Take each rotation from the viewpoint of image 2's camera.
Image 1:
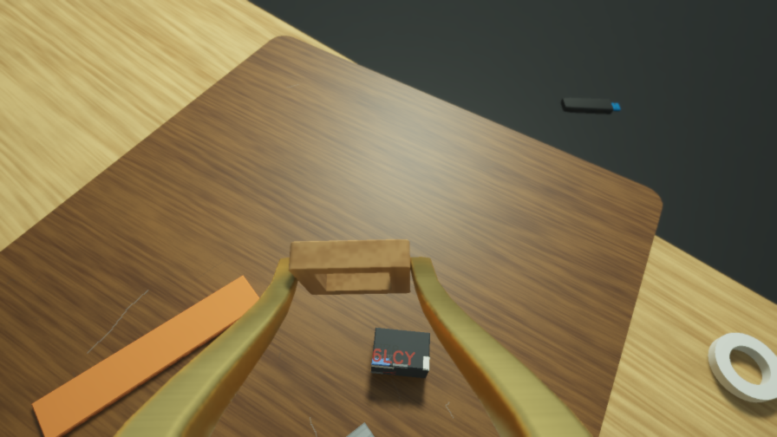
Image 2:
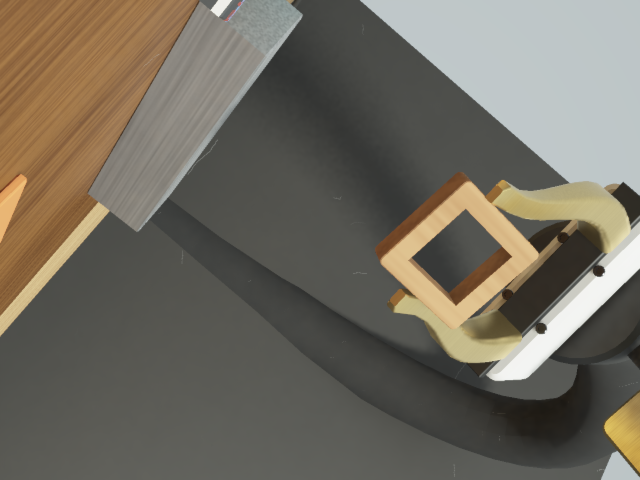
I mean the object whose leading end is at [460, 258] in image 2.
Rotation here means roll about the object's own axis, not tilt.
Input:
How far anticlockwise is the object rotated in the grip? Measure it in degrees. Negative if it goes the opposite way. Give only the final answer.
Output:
-6.3
